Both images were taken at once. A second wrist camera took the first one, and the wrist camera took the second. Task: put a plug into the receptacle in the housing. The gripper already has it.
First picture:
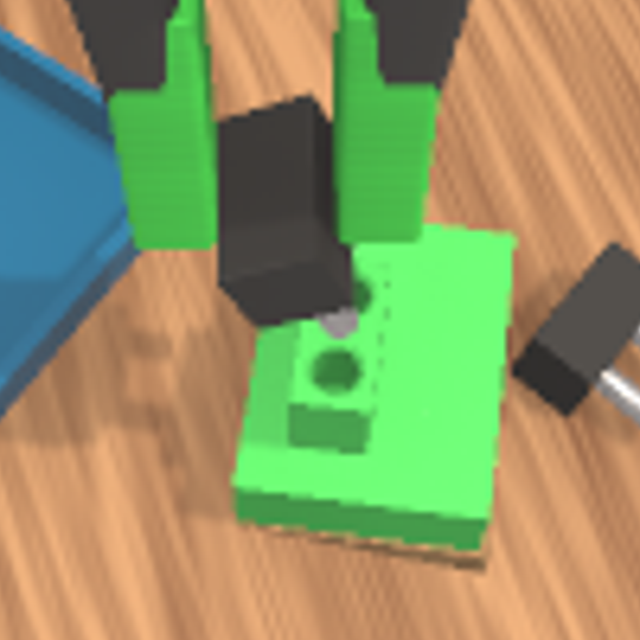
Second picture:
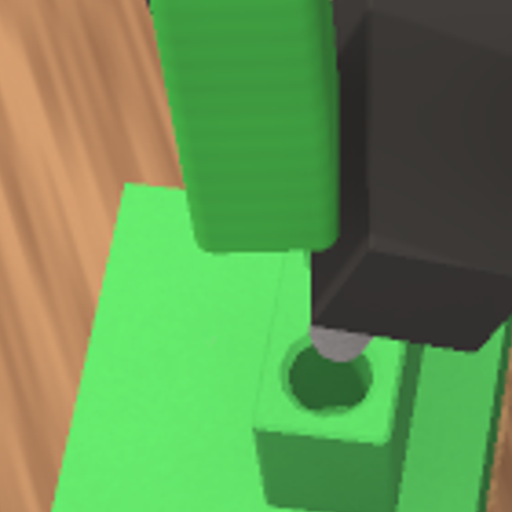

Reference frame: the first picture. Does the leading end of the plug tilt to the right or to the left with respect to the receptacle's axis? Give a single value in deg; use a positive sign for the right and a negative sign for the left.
23

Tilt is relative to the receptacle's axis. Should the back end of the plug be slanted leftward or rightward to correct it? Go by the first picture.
It should be slanted rightward.

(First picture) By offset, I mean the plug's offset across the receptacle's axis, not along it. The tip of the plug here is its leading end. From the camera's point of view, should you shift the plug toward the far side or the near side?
The near side

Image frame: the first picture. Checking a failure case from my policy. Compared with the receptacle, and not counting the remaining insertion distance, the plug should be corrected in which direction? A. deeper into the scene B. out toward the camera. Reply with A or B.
B

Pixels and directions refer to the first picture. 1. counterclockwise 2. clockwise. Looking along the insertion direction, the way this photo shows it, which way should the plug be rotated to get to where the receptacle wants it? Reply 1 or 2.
2

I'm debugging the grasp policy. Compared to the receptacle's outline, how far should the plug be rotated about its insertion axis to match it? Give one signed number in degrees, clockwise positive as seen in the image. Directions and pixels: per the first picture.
10°
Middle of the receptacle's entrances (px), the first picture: (340, 330)
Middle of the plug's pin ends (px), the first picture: (340, 285)
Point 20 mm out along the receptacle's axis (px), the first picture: (343, 254)
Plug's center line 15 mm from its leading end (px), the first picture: (296, 226)
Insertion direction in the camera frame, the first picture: [0.03, 0.37, 0.93]
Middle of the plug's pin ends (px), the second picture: (337, 267)
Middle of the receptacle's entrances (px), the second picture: (341, 309)
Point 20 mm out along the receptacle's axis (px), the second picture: (328, 174)
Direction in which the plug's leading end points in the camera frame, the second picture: [-0.36, 0.31, 0.88]
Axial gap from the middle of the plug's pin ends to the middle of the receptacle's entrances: 9.3 mm
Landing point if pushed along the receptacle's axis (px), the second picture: (342, 326)
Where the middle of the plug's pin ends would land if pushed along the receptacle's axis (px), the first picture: (339, 320)
